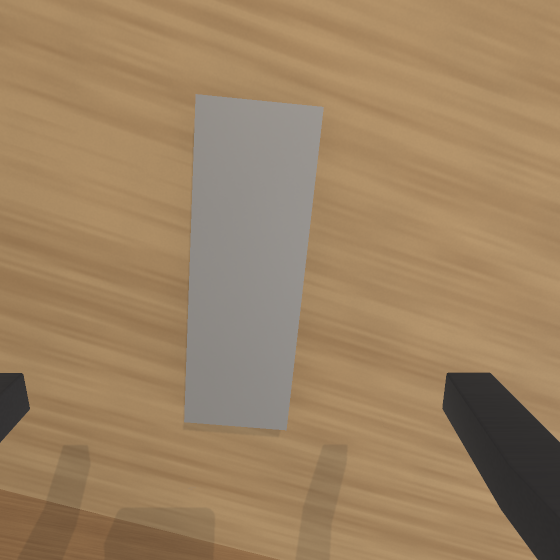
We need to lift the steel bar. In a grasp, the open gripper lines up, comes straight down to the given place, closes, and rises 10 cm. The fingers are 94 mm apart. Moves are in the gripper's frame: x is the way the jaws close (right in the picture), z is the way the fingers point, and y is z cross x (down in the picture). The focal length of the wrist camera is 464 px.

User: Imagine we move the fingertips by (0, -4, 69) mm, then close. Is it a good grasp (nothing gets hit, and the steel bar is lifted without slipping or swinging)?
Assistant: Yes
